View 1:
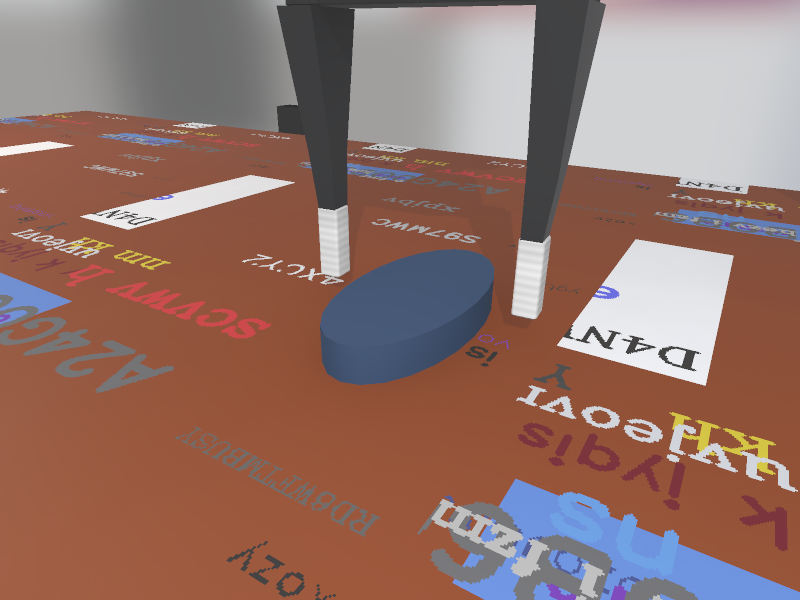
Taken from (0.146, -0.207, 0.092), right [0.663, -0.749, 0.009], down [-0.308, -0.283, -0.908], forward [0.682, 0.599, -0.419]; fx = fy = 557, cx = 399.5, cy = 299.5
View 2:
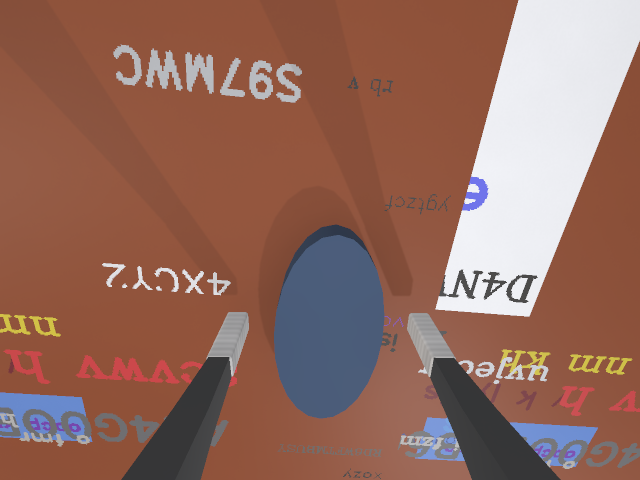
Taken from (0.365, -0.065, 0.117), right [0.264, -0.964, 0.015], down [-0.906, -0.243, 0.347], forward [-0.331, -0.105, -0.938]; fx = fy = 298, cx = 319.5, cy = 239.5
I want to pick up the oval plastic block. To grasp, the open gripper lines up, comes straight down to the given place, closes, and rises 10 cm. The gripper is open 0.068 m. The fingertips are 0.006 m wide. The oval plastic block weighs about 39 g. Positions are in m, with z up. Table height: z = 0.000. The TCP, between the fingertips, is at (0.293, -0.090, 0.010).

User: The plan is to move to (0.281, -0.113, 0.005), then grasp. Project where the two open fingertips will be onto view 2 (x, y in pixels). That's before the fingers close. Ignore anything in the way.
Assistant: (296, 346) and (441, 346)

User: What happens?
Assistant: A finger hits the oval plastic block on the way in.
